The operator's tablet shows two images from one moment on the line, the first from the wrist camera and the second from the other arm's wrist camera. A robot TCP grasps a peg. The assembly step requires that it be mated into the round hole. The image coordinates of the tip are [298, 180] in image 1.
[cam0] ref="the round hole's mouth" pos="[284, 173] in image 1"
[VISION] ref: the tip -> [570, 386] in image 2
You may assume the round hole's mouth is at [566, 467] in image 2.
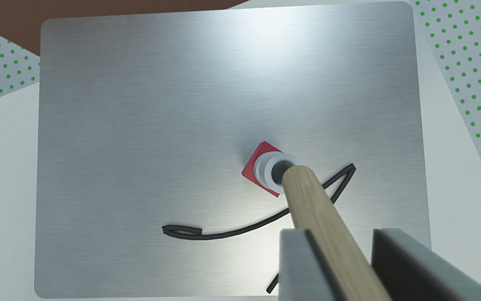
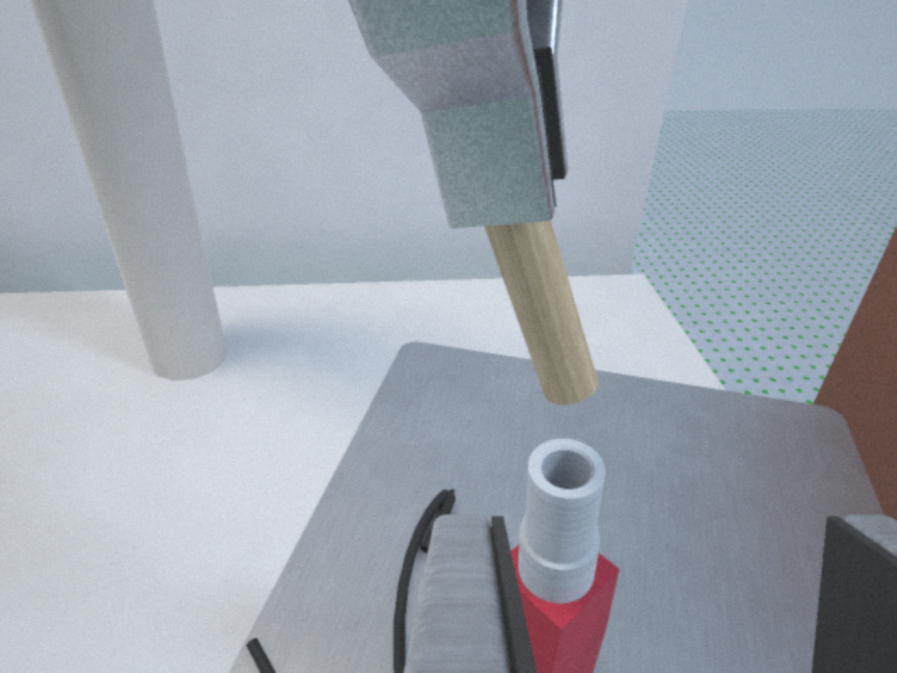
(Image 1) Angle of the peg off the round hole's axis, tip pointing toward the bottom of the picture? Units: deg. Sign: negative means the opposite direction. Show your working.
Tip at [298, 180]
50 mm back along its center line: [329, 251]
If it were straight, that would be at [341, 196]
The difference has a component of 57.4 px toward the bottom of the picture
At about 3.57 px/mm, that's 57.4 / 3.57 = 16.1 mm
Its tail end leans asin(16.1 / 50) = 19° that way, so its tip points toward the top of the picture
Final answer: -19
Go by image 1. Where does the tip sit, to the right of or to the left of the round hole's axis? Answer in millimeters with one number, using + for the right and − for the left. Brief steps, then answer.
Tip at [298, 180], round hole at [284, 173]
Gap along the axis ≈ 34.8 mm
Pushed straight in, it lands at [284, 175]
Its miss has a component of 0.0 px to the right
Scale that way ≈ 1.68 px/mm
Offset = 0.0 / 1.68 = 0.0 mm
Final answer: 0.0
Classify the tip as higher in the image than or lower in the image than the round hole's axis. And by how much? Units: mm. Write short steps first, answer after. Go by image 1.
Tip at [298, 180], round hole at [284, 173]
Gap along the axis ≈ 34.8 mm
Pushed straight in, it lands at [284, 175]
Its miss has a component of 1.9 px toward the bottom of the picture
Scale that way ≈ 1.7 px/mm
Offset = 1.9 / 1.7 = 1.1 mm
Final answer: 1.1 mm lower
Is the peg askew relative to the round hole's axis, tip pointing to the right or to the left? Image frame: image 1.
right
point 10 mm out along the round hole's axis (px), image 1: [288, 174]
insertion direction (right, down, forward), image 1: [-0.04, 0.02, 1.00]
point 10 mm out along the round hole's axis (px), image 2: [568, 446]
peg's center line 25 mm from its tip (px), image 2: [546, 314]
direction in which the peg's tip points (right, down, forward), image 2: [0.35, 0.81, 0.47]
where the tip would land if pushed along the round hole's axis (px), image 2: [562, 466]
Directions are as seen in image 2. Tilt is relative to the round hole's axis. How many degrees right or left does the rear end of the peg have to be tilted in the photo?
19° right.
